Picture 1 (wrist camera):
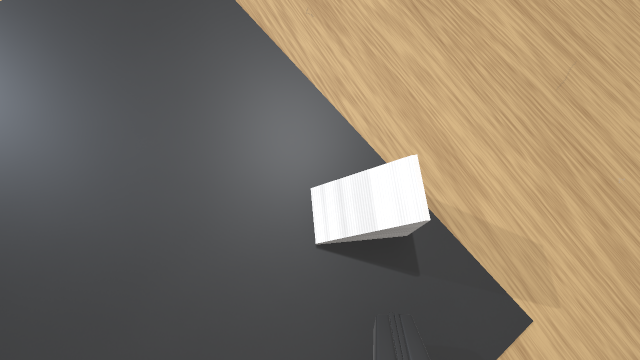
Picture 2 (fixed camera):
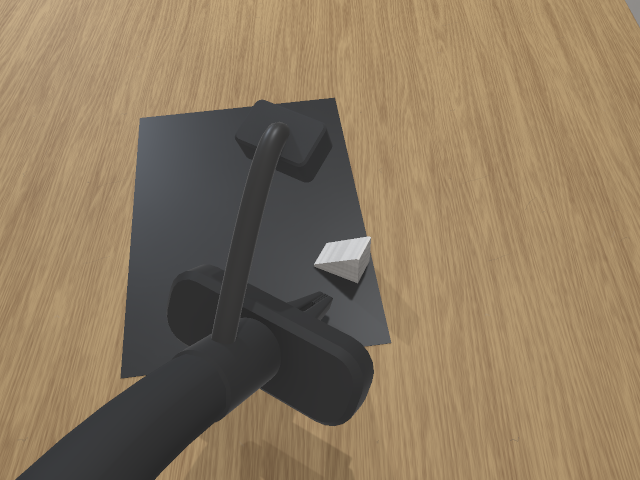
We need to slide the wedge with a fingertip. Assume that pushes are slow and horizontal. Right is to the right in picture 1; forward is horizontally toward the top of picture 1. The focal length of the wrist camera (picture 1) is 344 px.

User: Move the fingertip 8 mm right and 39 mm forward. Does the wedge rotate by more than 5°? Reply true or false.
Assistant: true

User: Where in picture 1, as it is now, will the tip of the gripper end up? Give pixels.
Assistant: (405, 219)

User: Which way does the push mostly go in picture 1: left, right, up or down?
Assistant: up

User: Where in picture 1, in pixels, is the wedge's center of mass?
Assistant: (374, 204)

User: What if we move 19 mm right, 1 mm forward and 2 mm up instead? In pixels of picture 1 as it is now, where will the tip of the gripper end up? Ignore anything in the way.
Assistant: (442, 316)

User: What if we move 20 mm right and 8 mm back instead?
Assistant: (448, 343)

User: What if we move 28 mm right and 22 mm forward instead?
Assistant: (458, 260)

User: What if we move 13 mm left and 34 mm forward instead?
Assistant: (353, 229)
